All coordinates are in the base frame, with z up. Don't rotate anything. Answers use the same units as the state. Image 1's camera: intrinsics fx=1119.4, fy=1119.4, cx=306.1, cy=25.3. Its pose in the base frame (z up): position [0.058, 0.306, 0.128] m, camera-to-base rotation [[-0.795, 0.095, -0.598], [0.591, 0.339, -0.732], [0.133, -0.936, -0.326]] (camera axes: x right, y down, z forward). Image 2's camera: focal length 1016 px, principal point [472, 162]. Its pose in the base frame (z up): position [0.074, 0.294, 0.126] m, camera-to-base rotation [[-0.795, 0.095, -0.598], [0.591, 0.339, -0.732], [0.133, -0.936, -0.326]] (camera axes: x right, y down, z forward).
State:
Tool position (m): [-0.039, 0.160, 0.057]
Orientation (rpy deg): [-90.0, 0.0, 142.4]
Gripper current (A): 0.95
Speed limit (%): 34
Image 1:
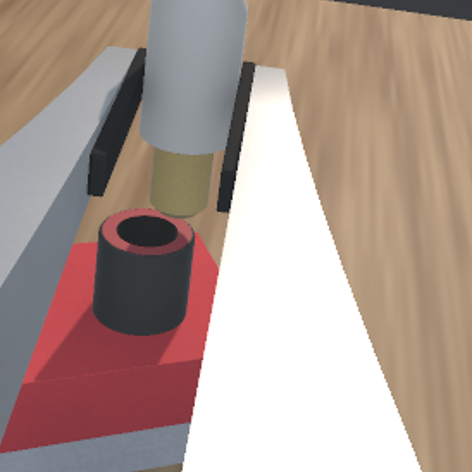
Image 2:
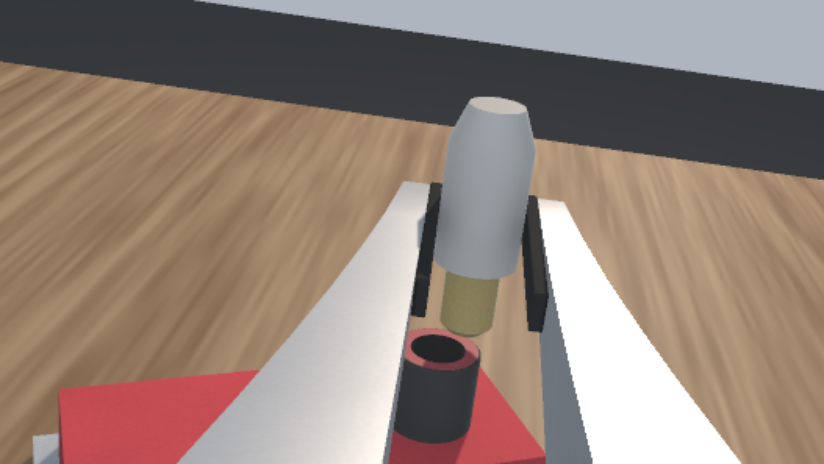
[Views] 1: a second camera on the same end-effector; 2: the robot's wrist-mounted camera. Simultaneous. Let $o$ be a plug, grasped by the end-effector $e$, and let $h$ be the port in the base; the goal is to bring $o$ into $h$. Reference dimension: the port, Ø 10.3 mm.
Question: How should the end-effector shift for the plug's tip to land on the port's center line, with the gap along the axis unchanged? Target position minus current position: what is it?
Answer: [0.005, 0.000, 0.000]
